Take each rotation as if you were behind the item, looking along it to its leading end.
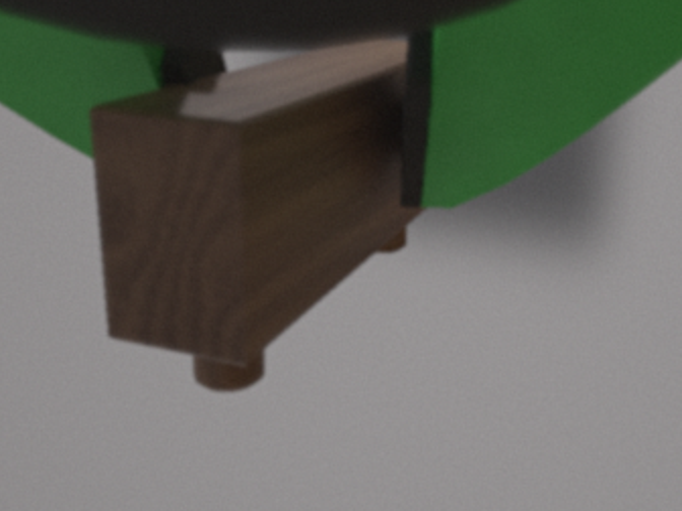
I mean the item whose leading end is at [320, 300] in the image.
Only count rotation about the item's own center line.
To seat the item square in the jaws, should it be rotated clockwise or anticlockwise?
Anticlockwise
